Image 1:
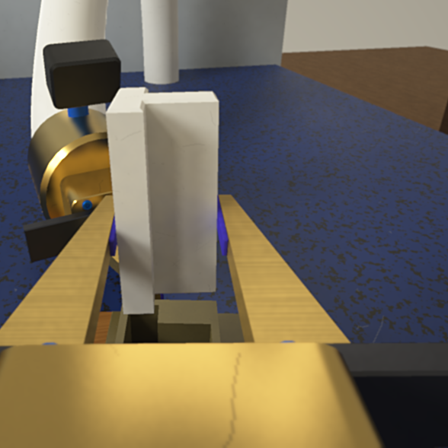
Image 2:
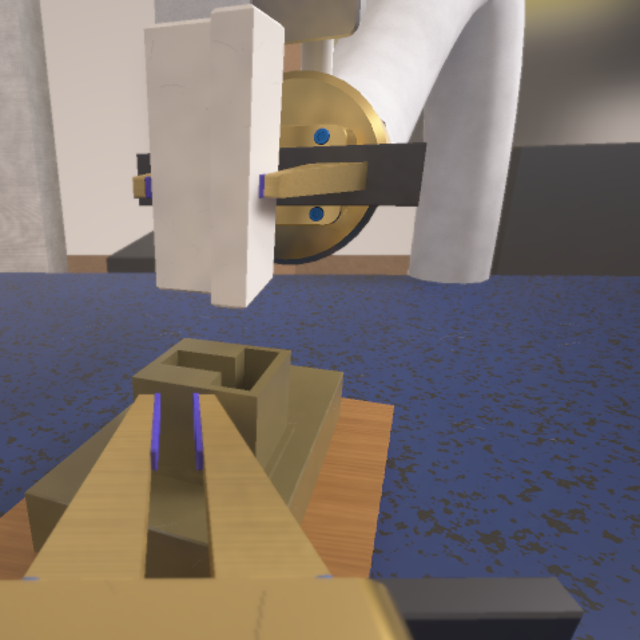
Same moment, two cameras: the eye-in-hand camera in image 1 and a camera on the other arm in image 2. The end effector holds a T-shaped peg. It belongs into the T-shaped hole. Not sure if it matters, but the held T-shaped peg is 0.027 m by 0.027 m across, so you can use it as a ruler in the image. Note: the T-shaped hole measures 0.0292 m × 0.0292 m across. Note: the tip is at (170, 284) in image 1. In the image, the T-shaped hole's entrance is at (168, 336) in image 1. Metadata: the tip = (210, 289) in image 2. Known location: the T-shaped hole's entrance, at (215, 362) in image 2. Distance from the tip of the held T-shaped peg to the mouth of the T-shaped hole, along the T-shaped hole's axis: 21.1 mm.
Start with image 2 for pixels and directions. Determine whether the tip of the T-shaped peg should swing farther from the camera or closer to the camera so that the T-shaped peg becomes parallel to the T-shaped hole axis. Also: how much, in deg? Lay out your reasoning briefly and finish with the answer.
Tip at (210, 289)
50 mm back along its center line: (209, 72)
If it were straight, that would be at (209, 74)
The difference has a component of 2.3 px closer to the camera
At about 0.72 px/mm, that's 2.3 / 0.72 = 3.2 mm
Its tail end leans asin(3.2 / 50) = 4° that way, so its tip points farther from the camera
=> 4° closer
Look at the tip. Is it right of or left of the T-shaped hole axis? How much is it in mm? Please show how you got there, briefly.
Tip at (210, 289), T-shaped hole at (215, 362)
Gap along the axis ≈ 21.1 mm
Pushed straight in, it lands at (211, 363)
Its miss has a component of 4.7 px left
Scale that way ≈ 3.56 px/mm
Offset = 4.7 / 3.56 = 1.3 mm
=> 1.3 mm left
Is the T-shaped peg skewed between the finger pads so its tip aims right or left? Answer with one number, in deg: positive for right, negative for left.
-1
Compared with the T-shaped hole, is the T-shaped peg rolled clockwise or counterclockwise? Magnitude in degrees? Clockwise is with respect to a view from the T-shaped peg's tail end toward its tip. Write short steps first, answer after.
Across its tip, its midline runs from (167, 285) to (257, 293)
Matched to the T-shaped hole, that would run from (167, 285) to (256, 294)
So it's rolled about 2° counterclockwise
=> 2° counterclockwise
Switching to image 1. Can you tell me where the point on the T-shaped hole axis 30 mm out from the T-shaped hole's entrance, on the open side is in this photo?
(167, 264)
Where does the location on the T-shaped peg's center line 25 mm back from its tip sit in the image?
(168, 214)
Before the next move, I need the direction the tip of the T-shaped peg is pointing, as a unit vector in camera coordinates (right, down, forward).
[0.03, 0.93, 0.37]
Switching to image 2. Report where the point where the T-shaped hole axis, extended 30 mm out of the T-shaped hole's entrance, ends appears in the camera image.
(215, 255)
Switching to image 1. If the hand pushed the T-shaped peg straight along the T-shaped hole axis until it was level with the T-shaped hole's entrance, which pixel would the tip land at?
(171, 334)
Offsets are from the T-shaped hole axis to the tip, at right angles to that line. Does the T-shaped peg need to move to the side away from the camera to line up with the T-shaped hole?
No
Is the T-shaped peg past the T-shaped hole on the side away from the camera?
Yes
